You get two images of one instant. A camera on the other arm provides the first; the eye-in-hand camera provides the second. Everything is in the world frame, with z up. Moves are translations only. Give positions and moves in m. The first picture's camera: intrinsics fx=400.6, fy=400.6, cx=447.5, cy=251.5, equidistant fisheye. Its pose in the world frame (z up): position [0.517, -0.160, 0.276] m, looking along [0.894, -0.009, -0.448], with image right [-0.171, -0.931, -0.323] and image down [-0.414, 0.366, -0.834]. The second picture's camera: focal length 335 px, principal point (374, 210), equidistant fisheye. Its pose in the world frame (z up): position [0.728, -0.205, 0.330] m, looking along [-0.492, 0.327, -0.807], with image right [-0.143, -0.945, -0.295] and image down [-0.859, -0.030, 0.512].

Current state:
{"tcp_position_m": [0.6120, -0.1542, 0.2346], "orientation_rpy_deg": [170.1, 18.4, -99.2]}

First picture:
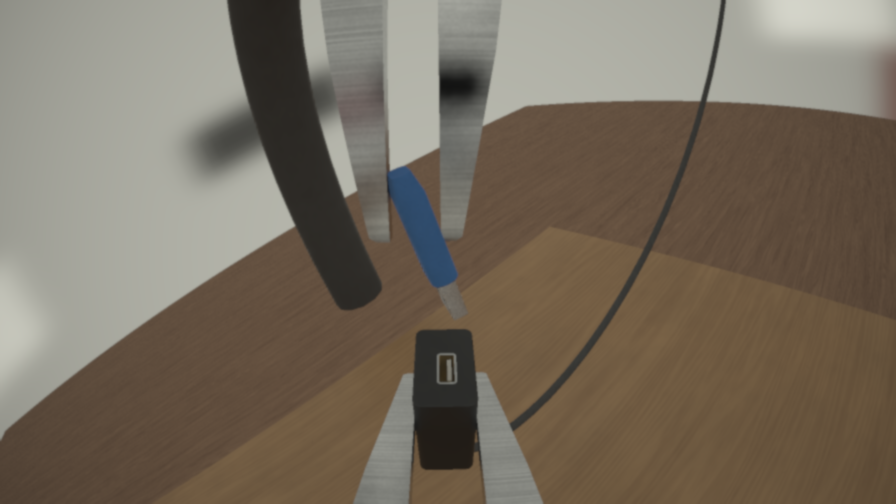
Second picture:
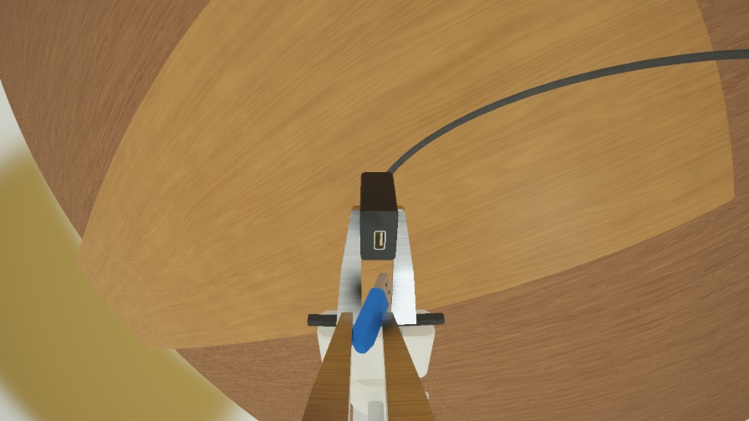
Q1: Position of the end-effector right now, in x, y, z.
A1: [0.6120, -0.1542, 0.2346]
